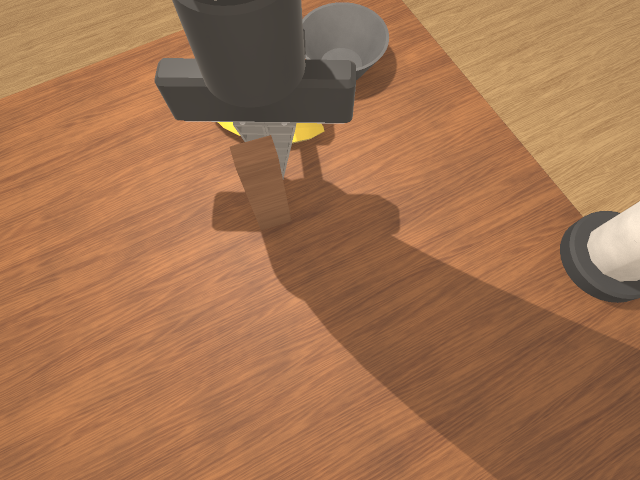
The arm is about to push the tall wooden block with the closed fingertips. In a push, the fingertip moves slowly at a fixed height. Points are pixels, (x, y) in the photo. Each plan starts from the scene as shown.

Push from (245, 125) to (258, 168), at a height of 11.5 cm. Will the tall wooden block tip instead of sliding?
Yes.

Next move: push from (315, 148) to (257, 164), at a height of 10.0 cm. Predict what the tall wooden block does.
It starts to tip over.
